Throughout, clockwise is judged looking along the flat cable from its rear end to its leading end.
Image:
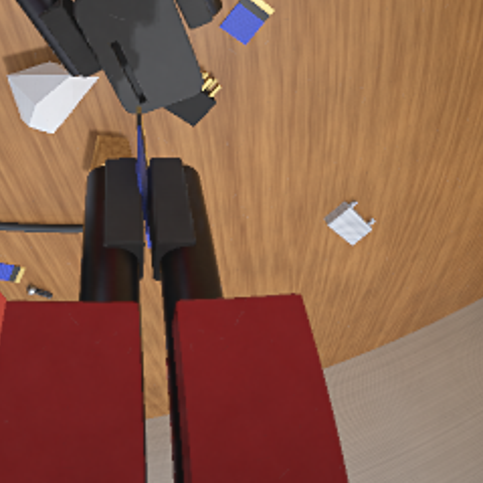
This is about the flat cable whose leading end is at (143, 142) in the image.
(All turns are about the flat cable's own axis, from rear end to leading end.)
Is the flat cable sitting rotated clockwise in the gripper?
No

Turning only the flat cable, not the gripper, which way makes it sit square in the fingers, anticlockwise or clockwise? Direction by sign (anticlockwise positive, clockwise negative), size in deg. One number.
-8
